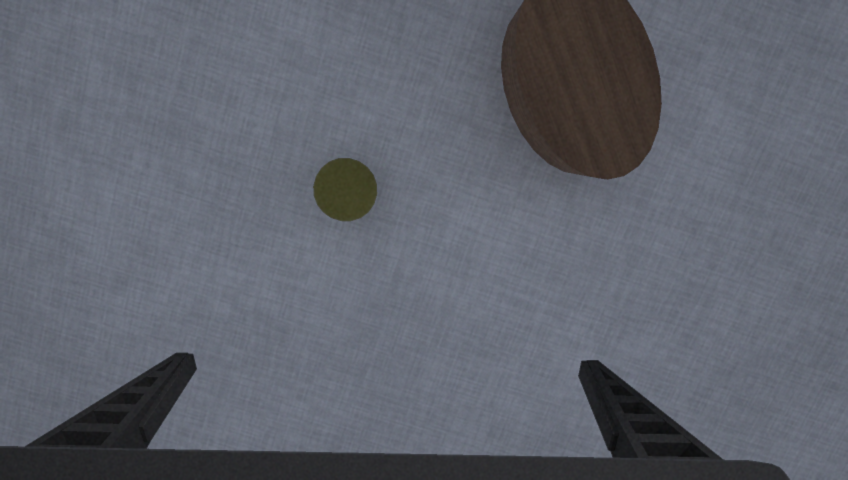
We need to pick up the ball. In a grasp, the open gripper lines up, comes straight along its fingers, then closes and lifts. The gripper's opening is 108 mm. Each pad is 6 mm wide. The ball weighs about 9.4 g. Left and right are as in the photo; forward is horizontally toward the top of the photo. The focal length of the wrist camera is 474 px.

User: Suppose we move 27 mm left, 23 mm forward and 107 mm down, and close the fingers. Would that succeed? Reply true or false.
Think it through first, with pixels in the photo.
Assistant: Open fingertips: [239, 220] and [458, 224]
Their height above the table: 17 mm
Way in: clear.
The fingers overlap it by 4 mm from their tips.
They only catch its edge, so the first finger pushes it aside.
Answer: false

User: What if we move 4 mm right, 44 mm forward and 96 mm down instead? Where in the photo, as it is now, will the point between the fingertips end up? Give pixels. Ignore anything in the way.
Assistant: [410, 181]

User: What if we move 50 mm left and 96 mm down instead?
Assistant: [300, 273]
